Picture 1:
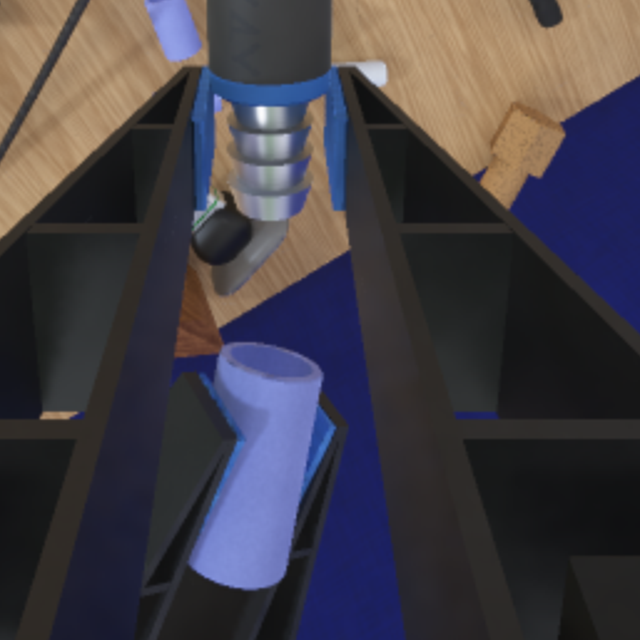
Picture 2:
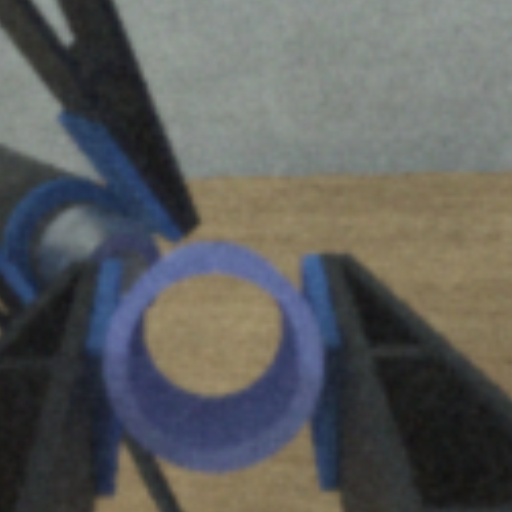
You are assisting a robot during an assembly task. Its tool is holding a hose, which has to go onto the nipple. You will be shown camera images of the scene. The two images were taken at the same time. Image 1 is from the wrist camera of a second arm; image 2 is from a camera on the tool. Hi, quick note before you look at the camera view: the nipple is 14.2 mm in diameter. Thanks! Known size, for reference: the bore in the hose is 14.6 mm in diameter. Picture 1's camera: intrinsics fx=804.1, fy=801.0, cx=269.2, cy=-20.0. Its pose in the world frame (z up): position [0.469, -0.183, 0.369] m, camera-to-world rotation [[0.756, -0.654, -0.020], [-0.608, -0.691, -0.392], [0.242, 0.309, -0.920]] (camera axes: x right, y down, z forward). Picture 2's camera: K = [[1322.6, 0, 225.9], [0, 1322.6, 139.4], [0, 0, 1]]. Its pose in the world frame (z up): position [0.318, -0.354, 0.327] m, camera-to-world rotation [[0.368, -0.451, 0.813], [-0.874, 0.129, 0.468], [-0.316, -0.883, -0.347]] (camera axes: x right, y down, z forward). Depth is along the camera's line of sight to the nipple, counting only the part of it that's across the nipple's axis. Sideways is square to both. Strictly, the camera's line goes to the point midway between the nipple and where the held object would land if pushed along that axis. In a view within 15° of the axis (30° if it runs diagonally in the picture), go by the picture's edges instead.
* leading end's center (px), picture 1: (271, 360)
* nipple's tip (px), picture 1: (270, 204)
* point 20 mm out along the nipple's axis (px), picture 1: (271, 311)
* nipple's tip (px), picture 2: (124, 276)
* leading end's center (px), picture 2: (212, 326)
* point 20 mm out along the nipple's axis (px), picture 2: (180, 308)
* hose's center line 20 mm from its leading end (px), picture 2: (213, 346)
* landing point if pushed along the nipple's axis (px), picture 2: (124, 275)
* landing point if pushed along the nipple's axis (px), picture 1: (270, 204)
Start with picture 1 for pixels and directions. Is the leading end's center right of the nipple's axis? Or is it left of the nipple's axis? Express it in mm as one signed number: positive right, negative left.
0
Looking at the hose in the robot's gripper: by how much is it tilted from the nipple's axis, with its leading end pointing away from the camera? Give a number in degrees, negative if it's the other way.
20
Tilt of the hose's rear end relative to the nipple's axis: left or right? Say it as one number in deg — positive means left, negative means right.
12
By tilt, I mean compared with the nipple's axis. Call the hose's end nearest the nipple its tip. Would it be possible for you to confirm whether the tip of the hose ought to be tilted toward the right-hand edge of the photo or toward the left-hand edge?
It ought to be tilted toward the left-hand edge.
